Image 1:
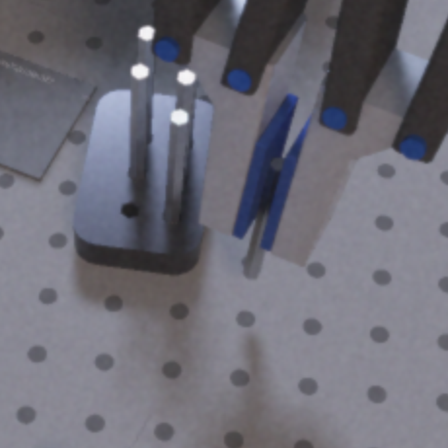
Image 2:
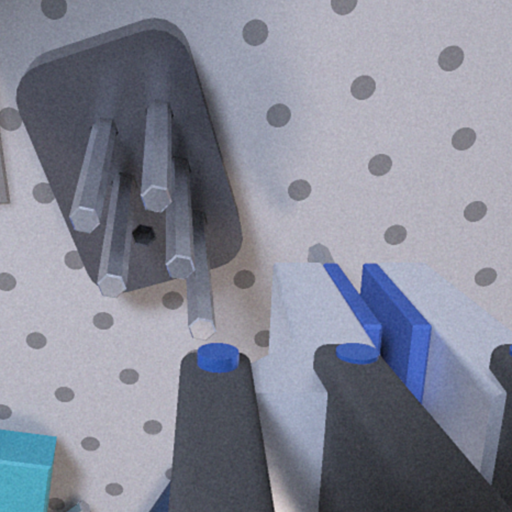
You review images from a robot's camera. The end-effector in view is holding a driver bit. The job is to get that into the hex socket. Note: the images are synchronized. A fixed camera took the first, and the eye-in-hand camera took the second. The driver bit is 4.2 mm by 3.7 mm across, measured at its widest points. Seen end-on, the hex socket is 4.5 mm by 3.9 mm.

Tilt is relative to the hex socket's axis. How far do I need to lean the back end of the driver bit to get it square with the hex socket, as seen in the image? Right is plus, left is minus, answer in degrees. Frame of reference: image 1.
-2.0°
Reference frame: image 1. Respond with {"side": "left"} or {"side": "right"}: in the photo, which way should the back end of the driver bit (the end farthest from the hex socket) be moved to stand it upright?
{"side": "left"}
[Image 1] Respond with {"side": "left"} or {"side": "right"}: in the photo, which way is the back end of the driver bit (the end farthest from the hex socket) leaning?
{"side": "right"}
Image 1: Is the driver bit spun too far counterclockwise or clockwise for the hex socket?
Clockwise
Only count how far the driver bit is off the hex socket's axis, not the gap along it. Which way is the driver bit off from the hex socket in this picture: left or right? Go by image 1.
right
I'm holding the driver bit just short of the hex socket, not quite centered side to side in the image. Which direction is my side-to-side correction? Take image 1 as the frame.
Leftward.
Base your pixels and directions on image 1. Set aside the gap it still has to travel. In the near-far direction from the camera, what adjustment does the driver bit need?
Move it farther from the camera.
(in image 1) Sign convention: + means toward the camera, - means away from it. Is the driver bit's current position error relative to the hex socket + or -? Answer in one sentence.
The error is +.
